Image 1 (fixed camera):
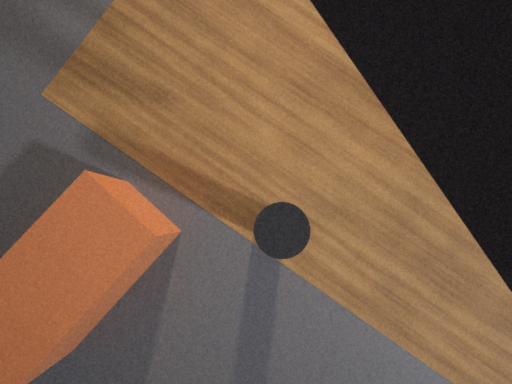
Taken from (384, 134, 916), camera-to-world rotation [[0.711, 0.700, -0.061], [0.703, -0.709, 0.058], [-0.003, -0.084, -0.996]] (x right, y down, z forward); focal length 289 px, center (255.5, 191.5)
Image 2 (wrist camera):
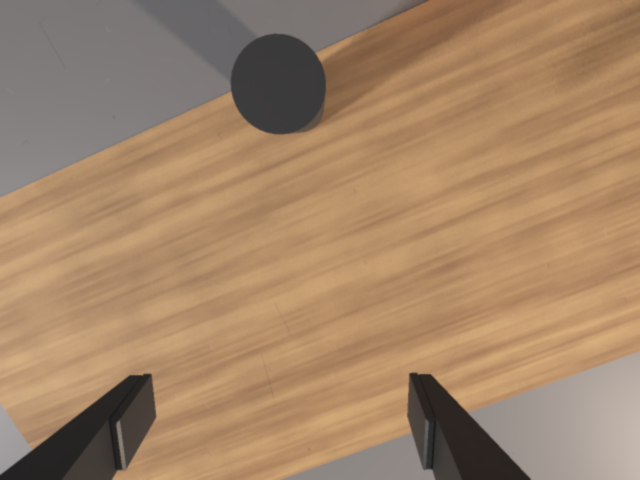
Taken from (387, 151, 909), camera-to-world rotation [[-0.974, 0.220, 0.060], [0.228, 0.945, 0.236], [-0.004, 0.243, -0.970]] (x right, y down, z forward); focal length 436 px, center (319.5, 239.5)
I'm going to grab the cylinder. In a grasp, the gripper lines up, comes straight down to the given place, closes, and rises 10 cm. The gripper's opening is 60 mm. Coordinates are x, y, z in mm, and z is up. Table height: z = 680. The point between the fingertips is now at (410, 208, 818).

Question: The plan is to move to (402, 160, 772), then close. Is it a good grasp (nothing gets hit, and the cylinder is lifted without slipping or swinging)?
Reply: No.

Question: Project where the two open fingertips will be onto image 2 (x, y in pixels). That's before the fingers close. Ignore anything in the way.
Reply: (184, 170) and (377, 169)

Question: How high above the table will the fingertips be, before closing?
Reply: 92 mm
